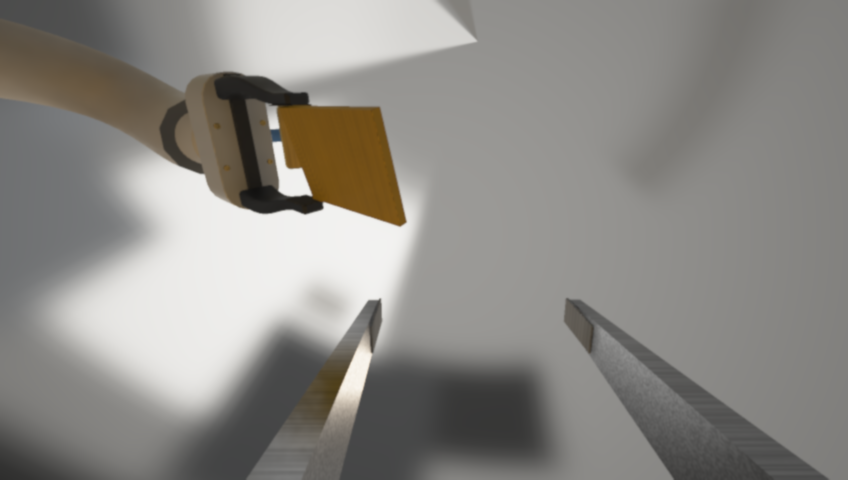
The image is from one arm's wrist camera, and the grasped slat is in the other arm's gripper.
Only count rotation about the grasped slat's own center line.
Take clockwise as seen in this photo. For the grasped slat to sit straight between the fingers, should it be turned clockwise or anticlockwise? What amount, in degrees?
13 degrees clockwise
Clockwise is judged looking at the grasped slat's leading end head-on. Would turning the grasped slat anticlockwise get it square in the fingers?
no
